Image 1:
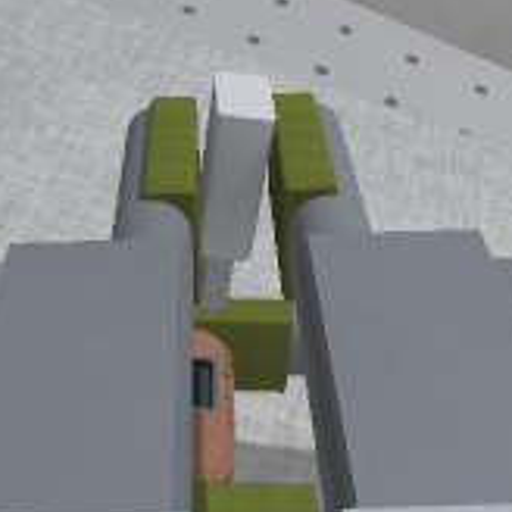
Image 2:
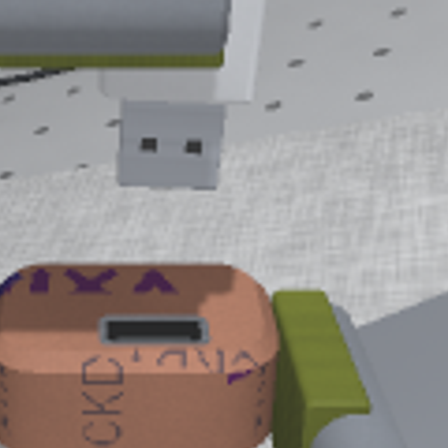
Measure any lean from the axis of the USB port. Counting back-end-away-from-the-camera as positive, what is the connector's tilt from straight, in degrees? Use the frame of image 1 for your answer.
3 degrees

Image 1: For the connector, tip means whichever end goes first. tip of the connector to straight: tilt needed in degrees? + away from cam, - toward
+3°

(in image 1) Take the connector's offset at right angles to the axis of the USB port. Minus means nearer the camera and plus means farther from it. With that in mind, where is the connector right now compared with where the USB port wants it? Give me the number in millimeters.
+1.0 mm

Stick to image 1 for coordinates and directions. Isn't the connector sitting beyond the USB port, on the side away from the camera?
Yes
